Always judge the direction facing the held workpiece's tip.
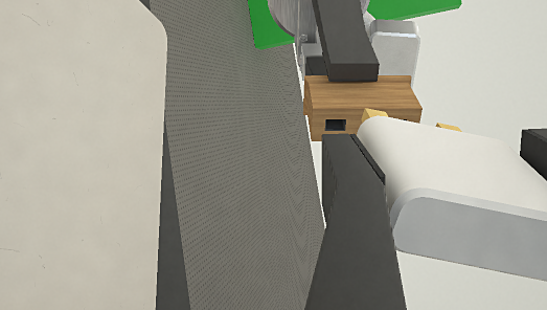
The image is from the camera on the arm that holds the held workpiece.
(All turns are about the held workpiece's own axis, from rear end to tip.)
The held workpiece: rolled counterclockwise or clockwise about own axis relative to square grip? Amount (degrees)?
Counterclockwise, 13 deg
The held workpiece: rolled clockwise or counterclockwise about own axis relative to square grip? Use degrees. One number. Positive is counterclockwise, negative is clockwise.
+13
